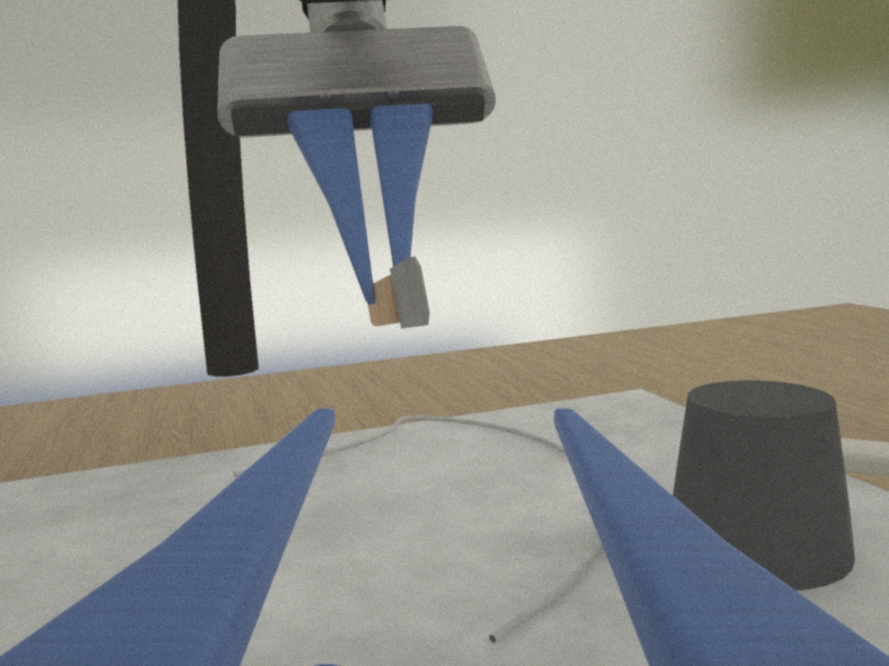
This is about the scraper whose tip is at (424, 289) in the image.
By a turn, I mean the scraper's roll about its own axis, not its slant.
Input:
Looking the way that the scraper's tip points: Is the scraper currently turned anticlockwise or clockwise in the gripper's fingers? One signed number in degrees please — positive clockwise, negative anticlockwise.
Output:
6
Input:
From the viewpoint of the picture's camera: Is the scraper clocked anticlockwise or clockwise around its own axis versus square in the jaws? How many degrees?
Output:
anticlockwise, 6°
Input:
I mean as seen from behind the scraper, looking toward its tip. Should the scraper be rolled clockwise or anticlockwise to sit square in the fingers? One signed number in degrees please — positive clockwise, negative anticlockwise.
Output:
-6
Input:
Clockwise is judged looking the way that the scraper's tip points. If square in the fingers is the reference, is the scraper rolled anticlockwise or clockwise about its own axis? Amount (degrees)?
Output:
clockwise, 6°
